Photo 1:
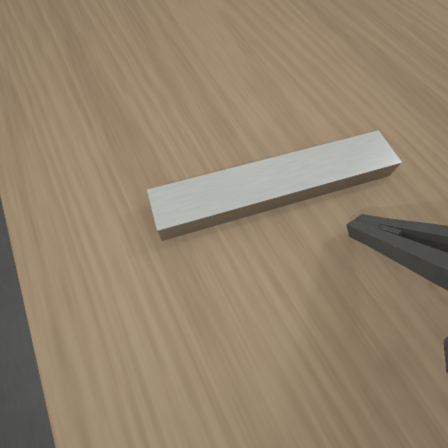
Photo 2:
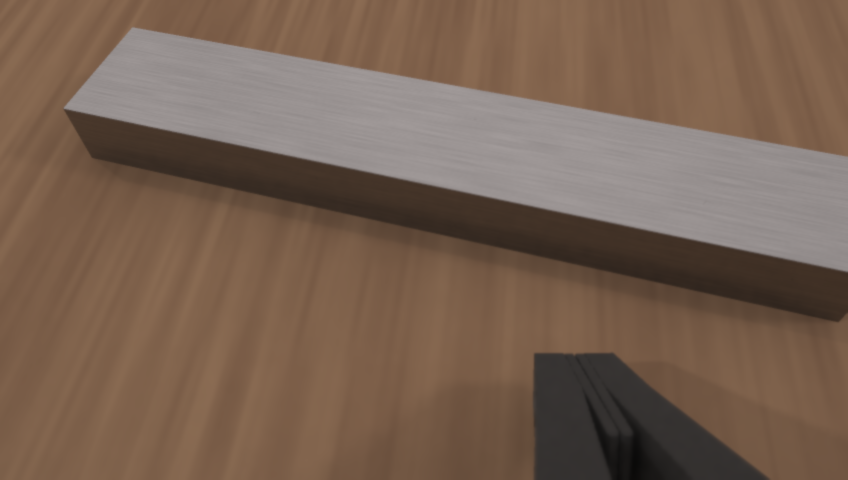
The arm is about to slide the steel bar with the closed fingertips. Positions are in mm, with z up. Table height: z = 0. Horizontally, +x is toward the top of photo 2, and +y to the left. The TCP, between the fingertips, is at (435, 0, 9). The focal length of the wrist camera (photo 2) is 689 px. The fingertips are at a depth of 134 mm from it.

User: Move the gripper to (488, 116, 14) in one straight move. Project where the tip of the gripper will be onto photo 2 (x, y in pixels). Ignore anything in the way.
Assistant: (60, 166)

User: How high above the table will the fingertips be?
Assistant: 14 mm

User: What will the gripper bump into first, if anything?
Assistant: Nothing

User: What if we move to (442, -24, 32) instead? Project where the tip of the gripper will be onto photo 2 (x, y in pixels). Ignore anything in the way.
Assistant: (730, 284)
